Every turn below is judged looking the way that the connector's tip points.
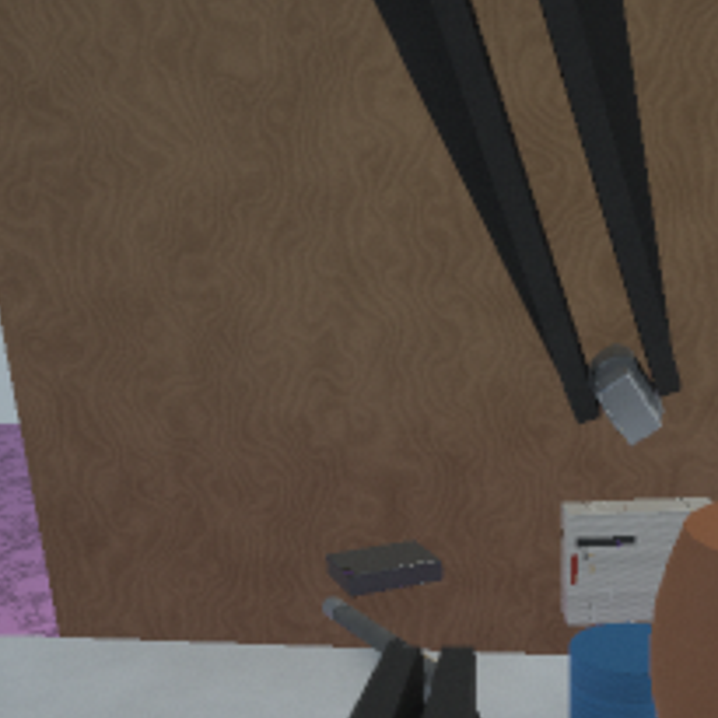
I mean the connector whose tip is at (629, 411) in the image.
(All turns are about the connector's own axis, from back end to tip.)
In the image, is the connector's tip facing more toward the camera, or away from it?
toward
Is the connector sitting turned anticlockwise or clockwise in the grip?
clockwise
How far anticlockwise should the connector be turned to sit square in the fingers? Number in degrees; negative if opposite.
+15
